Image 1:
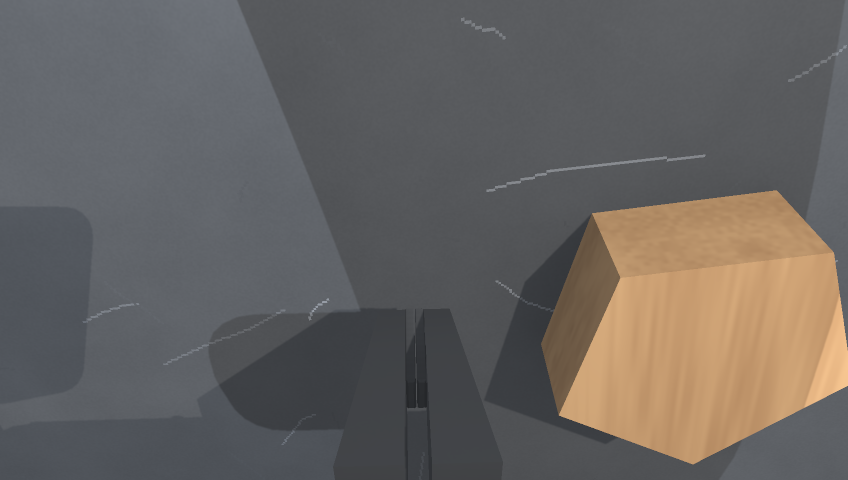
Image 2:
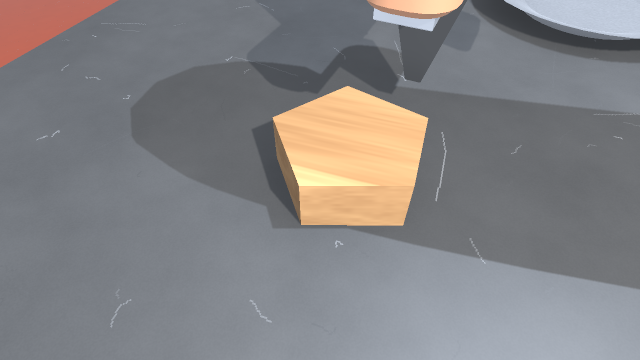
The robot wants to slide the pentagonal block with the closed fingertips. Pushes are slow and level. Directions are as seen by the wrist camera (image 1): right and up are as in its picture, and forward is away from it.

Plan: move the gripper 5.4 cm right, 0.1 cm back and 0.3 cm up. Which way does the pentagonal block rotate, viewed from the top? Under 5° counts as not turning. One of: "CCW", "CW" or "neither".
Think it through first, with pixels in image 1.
The push goes from [414, 321] to [638, 307].
In image 1, it goes mostly right.
The center of mass is at [690, 329]. Projected to the push's height, it's at [699, 348].
The push's line passes above the center of mass.
Pushing right, above the center of mass, turns it clockwise.
Answer: CW
